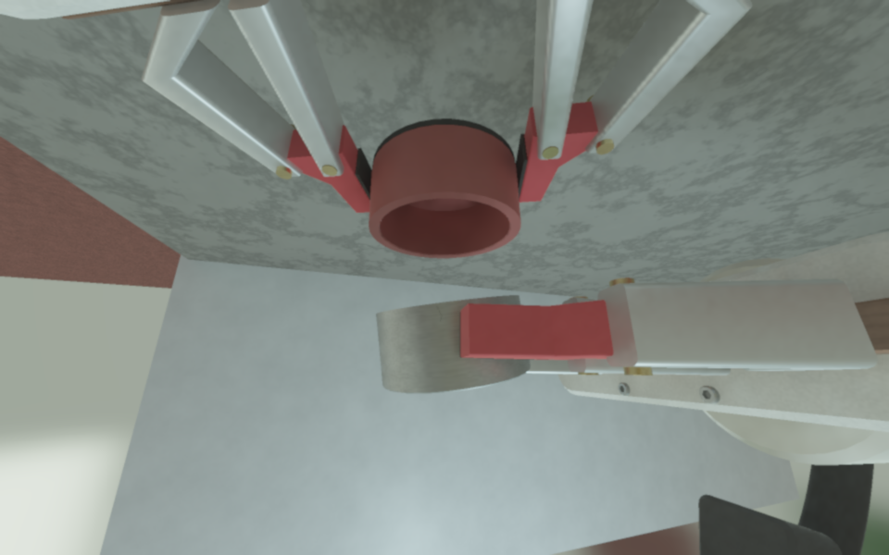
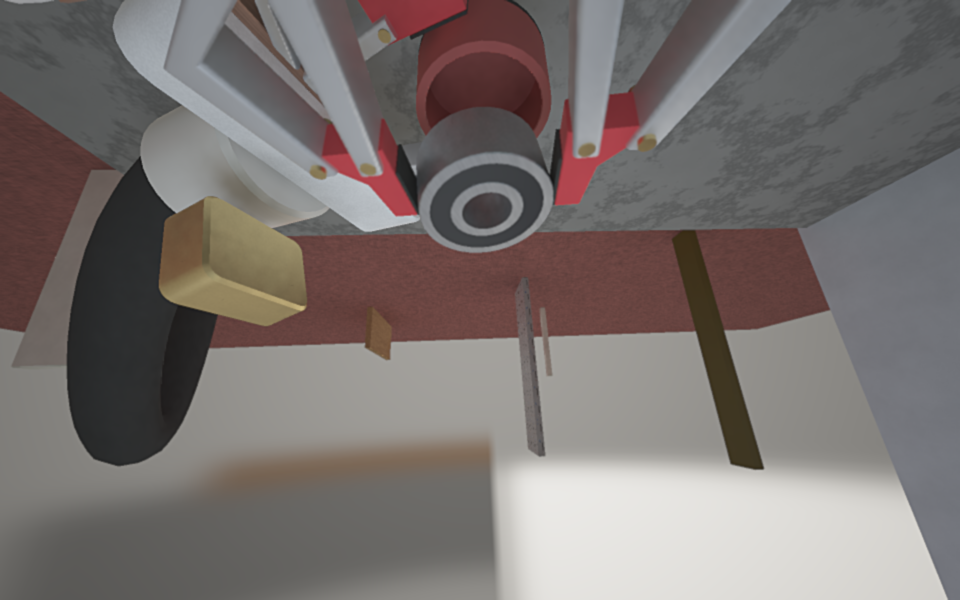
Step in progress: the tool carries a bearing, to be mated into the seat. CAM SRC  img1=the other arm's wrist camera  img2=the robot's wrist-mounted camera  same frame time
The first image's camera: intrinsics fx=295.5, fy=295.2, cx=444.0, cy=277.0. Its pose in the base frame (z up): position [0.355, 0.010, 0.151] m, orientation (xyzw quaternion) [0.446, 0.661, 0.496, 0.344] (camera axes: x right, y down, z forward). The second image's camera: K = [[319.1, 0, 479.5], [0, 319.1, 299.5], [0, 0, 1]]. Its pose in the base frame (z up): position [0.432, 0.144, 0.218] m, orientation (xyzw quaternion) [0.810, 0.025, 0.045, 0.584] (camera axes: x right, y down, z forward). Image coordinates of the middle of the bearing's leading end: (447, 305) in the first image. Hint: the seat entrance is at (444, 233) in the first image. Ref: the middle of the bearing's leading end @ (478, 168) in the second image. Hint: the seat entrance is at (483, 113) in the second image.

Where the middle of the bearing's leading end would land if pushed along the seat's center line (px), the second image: (476, 114)
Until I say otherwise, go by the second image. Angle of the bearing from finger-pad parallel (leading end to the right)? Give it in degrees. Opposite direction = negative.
-9
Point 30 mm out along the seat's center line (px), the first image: (446, 315)
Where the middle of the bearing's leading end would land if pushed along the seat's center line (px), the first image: (446, 229)
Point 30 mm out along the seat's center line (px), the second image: (486, 174)
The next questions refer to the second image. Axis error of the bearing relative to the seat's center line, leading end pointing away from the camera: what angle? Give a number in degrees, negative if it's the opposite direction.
8
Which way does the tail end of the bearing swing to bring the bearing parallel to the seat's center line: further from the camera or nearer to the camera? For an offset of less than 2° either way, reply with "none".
Further
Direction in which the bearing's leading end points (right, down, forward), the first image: [-0.13, -0.98, 0.14]
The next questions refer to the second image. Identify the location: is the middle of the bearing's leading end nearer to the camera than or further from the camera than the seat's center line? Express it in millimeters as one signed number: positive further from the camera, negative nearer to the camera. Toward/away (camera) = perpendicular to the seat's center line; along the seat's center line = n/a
0.1
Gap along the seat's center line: 27.2 mm
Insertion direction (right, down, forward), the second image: [-0.03, -0.94, 0.33]
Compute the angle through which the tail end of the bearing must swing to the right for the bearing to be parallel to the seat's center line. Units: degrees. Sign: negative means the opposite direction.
-6
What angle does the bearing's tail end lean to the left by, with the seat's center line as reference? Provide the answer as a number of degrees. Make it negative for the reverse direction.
-6
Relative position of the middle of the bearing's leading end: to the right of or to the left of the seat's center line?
Left
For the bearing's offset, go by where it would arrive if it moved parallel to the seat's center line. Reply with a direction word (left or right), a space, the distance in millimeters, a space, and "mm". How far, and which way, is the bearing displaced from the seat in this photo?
left 2.8 mm
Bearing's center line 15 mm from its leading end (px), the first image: (453, 351)
